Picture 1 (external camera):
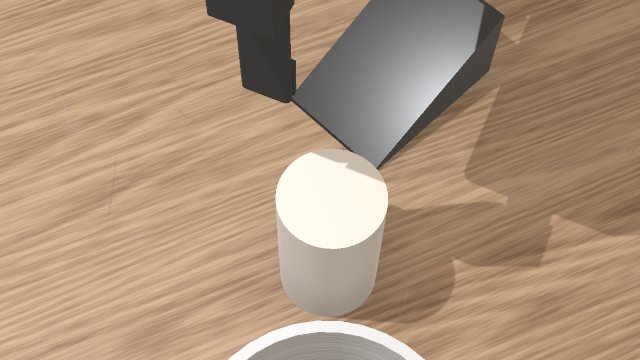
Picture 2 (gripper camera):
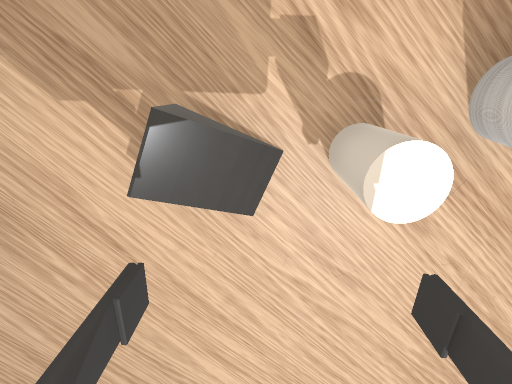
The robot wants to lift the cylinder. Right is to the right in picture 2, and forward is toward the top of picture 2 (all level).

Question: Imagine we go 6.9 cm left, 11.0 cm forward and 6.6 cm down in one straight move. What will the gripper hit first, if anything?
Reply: Nothing
